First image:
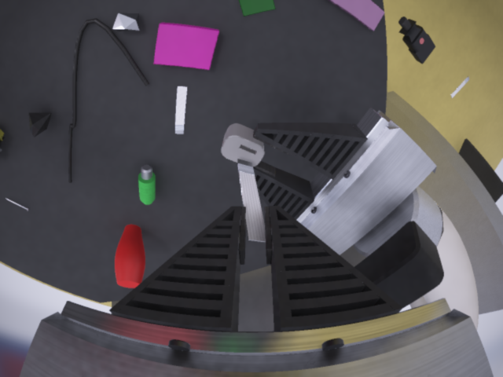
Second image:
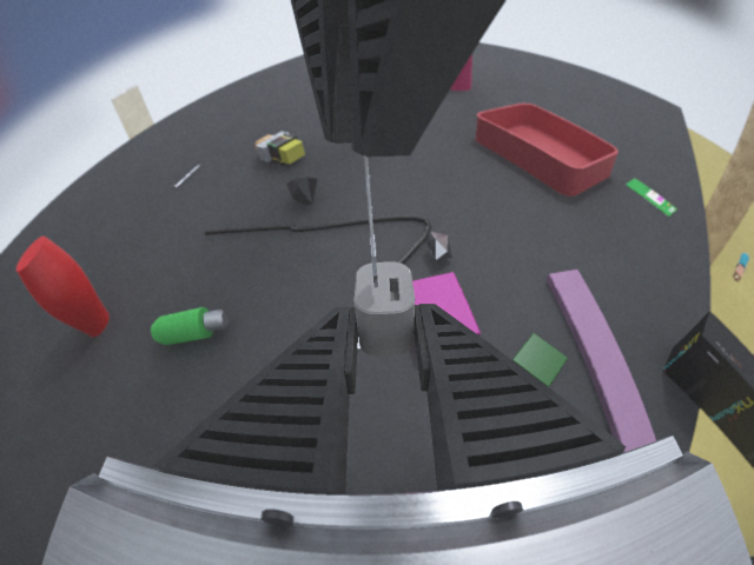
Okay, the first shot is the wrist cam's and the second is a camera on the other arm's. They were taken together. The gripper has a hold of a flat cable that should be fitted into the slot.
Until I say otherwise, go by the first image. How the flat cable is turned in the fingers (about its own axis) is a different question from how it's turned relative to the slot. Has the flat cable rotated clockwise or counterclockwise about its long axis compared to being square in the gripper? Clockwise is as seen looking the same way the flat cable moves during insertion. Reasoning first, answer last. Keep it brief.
Across its tip, its midline runs from [237, 159] to [251, 163]
Square in the fingers, that would run from [236, 162] to [252, 160]
So it's rolled about 26° clockwise
Answer: Clockwise
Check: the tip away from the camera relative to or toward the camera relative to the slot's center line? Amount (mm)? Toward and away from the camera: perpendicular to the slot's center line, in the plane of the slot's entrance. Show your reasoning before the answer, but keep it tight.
The first image: tip at [244, 161], slot at [248, 149]
The second image: tip at [375, 275], slot at [394, 288]
Let g be the gap along the axis, d the offset away from the first image's camera, and s the offset to the right in the first image
s ≈ -1.7 mm
In the first image it looks 6.1 mm out along the axis: 0.51 g + 0.86 d + 0.01 s = 6.1
In the second image it looks 3.3 mm out along the axis: 0.79 g - 0.26 d - 0.55 s = 3.3
Solving: g = 4.5 mm, d = 4.5 mm
Answer: 4.5 mm away
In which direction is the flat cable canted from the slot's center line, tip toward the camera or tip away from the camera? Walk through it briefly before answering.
If it were straight, the flat cable would be seen about 34° from end-on
It's seen about 38° from end-on
Its tail end leans 38 - 34 = 4° away from the camera, so its tip points toward the camera
Answer: Toward
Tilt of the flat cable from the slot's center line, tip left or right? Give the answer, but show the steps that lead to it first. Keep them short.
Tip at [244, 161]
30 mm back along its center line: [251, 203]
If it were straight, that would be at [242, 200]
The difference has a component of 9.4 px right
At about 2.34 px/mm, that's 9.4 / 2.34 = 4.0 mm
Its tail end leans asin(4.0 / 30) = 8° that way, so its tip points left
Answer: Left
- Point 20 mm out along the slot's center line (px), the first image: [247, 171]
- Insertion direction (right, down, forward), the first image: [0.00, -0.67, 0.74]
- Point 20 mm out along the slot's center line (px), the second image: [392, 219]
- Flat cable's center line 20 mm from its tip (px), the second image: [370, 209]
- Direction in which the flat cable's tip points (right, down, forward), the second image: [0.05, 0.68, 0.73]
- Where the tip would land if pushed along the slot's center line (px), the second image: [376, 289]
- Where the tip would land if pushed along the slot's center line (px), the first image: [244, 156]
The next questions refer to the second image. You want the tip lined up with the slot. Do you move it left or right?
Right
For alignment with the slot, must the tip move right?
Yes
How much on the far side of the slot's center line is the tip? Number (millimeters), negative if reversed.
-0.3
